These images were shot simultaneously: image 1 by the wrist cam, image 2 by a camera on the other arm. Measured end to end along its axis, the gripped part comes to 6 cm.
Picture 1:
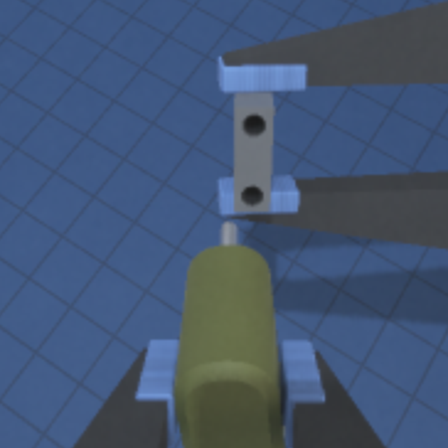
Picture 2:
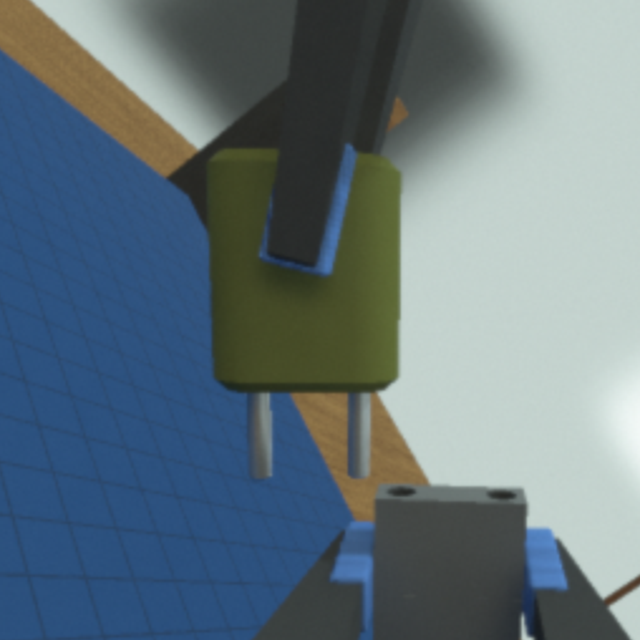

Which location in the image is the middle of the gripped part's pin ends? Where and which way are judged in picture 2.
(309, 476)
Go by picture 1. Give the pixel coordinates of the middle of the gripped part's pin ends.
(233, 259)
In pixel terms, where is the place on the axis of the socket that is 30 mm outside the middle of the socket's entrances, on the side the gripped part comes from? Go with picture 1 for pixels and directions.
(256, 223)
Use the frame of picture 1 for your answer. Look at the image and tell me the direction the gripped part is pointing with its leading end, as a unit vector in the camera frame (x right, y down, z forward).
[0.03, -0.47, 0.88]
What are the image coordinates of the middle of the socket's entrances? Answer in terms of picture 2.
(451, 493)
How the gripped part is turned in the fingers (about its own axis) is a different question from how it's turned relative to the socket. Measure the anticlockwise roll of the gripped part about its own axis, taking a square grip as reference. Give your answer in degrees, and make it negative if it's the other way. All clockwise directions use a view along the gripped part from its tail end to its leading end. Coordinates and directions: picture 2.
+7
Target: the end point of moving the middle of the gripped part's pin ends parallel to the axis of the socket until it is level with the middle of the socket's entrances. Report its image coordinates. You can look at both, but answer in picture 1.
(233, 257)
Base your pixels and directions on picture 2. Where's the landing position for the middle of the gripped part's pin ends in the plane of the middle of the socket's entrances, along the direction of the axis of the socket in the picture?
(309, 481)
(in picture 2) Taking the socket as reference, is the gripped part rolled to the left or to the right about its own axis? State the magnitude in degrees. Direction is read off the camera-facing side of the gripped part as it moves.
7° right
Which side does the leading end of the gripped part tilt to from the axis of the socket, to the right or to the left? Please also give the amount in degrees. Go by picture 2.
1° right
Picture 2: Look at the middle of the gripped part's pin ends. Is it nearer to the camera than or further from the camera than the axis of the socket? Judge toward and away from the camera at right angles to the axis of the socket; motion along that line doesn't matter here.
Further
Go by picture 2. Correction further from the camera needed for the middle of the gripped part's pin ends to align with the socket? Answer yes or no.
No
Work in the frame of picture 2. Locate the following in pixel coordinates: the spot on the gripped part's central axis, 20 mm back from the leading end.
(308, 376)
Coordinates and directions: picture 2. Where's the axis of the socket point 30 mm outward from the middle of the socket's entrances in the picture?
(456, 335)
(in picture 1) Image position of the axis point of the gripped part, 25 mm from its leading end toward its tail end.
(232, 319)
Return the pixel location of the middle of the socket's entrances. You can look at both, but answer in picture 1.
(253, 161)
